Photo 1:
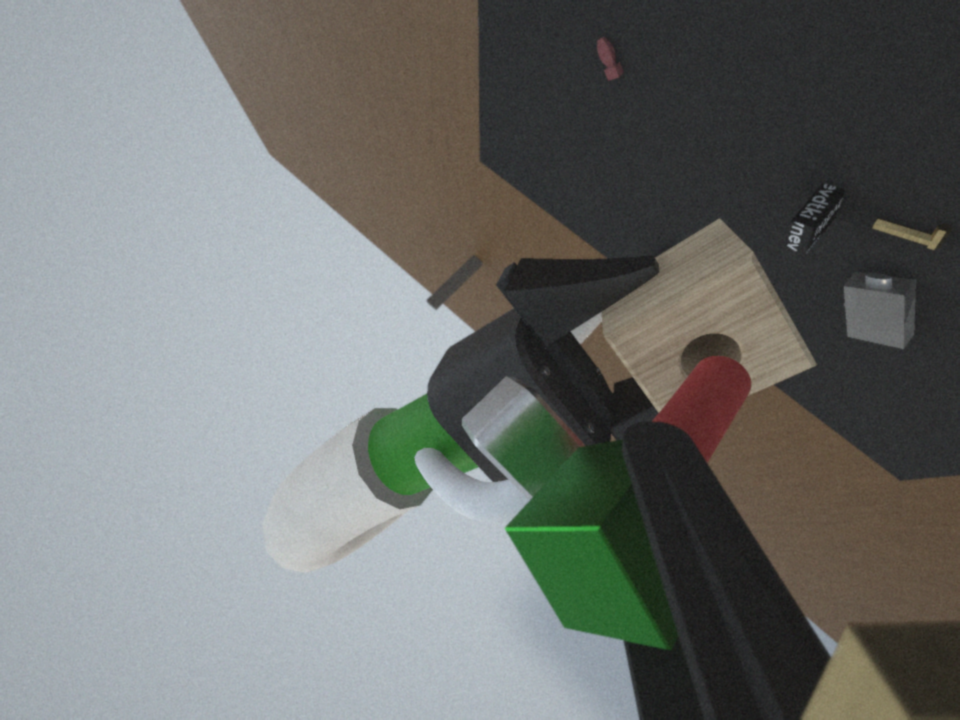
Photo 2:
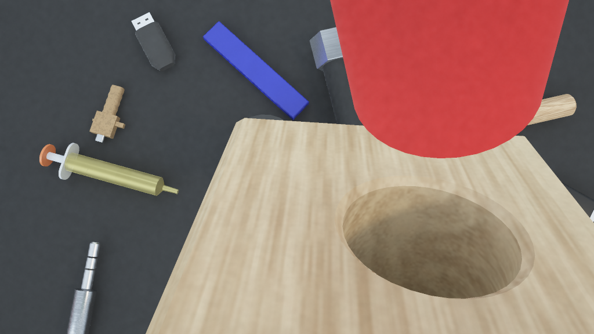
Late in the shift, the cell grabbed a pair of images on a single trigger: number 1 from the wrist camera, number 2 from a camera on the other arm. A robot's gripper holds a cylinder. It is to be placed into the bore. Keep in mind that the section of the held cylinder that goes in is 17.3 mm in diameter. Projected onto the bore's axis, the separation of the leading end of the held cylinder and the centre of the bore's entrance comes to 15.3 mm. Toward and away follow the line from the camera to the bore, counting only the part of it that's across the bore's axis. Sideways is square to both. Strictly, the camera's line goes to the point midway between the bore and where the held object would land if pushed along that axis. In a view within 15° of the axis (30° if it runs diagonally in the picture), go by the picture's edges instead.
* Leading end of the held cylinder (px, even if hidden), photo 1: (723,377)
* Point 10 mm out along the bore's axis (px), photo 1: (718,374)
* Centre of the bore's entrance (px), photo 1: (711,359)
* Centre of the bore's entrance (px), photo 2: (430,226)
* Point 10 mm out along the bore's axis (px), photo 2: (449,148)
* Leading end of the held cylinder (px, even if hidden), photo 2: (442,94)
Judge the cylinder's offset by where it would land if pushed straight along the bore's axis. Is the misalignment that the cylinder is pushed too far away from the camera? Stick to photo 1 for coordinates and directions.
No
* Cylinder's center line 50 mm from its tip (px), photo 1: (660,467)
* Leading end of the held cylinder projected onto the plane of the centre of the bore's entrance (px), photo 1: (712,355)
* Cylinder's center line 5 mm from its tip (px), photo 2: (442,57)
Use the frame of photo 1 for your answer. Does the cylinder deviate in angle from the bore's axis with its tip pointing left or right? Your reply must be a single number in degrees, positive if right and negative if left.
27
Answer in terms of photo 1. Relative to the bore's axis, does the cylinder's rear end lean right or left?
Left
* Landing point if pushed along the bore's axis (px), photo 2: (415,219)
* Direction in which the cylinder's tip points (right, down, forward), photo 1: [0.63, -0.44, 0.64]
